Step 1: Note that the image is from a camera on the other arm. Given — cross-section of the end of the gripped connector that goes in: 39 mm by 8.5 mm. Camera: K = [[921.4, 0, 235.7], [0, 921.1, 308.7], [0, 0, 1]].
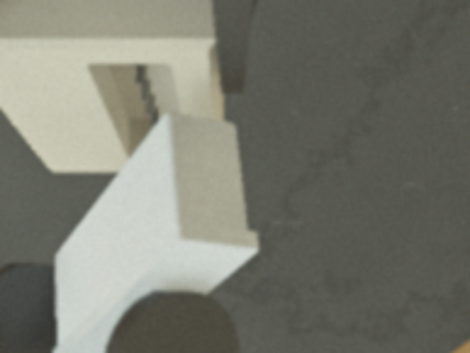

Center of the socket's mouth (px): (146, 119)
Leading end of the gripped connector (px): (134, 197)
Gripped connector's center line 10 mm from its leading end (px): (139, 271)
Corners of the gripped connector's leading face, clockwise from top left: (166, 108), (237, 122), (111, 262), (53, 256)
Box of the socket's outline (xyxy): [85, 62, 189, 159]
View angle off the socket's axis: 73°
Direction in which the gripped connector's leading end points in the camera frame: [-0.10, -0.93, 0.35]
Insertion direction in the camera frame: [0.00, -1.00, 0.10]
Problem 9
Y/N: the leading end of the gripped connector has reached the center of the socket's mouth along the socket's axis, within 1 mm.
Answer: No
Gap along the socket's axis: 10.7 mm
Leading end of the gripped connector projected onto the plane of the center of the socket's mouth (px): (135, 114)
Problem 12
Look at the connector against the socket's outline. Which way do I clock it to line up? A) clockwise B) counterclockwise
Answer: B
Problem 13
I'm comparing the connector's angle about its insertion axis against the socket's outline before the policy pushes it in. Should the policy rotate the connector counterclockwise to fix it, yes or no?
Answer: Yes.
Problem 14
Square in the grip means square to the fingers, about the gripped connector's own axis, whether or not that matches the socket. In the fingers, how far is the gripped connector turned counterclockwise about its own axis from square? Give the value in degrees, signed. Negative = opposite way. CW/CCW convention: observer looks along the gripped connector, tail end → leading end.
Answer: 16
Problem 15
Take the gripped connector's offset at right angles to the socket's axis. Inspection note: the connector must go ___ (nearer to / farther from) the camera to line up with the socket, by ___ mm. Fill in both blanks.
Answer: Farther from, 1.8 mm
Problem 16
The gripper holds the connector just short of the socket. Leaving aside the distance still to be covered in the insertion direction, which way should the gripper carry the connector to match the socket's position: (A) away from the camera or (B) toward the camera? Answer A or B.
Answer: A
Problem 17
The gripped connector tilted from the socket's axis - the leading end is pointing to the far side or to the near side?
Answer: Far side
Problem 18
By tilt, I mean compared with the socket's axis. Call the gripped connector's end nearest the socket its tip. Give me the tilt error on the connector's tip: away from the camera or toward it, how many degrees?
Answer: Away from the camera, 16°
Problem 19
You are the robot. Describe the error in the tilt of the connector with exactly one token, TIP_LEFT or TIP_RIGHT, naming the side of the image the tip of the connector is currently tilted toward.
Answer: TIP_LEFT
